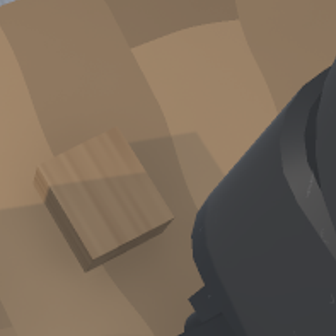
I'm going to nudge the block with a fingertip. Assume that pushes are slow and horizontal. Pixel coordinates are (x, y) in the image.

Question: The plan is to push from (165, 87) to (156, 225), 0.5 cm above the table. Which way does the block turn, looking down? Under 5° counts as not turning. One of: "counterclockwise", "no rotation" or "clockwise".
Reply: clockwise
